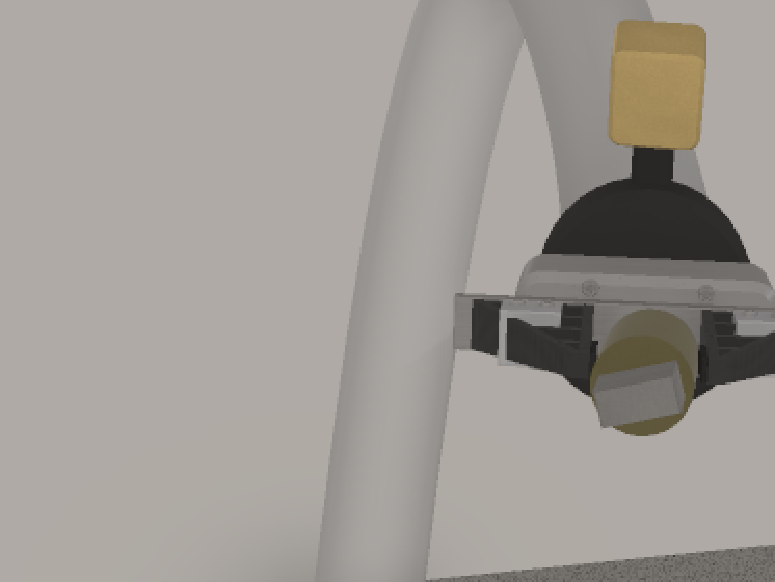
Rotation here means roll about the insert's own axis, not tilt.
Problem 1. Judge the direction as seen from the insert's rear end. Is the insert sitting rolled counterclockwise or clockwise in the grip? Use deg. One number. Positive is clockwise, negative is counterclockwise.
15.4
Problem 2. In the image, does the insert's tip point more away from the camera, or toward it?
Toward
